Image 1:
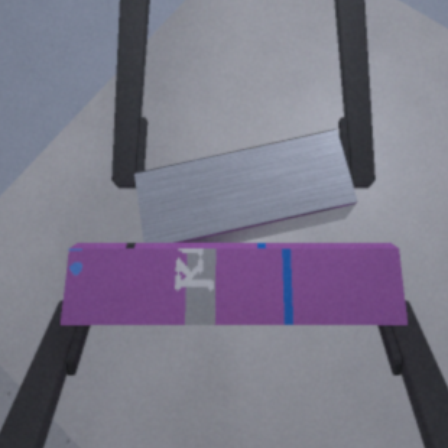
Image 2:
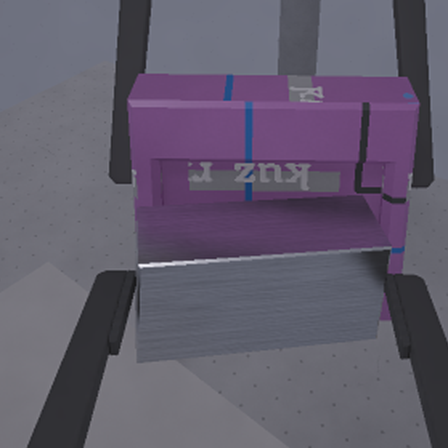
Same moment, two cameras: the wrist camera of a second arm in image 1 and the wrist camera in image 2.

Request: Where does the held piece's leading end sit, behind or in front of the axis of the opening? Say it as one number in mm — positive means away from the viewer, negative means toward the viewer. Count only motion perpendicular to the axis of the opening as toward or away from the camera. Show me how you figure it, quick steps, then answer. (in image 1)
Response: Image 1: leading end at [253, 233], opening at [233, 257]
Image 2: leading end at [249, 244], opening at [271, 213]
Let g be the gap along the axis, d the offset away from image 1's camera, and s the offset to the right in image 1
s ≈ 5.4 mm
In image 1 it looks 6.1 mm out along the axis: 1.0 g - 0.1 d = 6.1
In image 2 it looks 7.3 mm out along the axis: 0.6 g + 0.8 d - 0.03 s = 7.3
Solving: g = 6.5 mm, d = 4.4 mm
=> 4.4
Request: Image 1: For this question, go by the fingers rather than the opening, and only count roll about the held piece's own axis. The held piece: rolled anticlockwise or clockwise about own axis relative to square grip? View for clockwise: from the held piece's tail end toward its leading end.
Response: clockwise
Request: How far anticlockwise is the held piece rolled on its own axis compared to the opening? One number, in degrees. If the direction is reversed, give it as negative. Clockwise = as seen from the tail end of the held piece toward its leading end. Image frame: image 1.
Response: -4
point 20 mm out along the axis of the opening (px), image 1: [233, 180]
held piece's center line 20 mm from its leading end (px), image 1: [238, 162]
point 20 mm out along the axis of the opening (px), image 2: [272, 269]
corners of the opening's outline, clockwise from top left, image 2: [158, 165], [386, 168], [378, 258], [163, 255]
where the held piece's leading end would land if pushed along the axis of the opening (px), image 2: [250, 227]
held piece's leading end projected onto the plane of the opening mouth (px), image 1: [254, 259]
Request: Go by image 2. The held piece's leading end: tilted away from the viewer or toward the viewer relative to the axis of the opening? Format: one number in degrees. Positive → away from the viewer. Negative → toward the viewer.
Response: 0
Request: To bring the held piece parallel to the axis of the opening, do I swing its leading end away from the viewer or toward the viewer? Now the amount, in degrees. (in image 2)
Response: 0 degrees
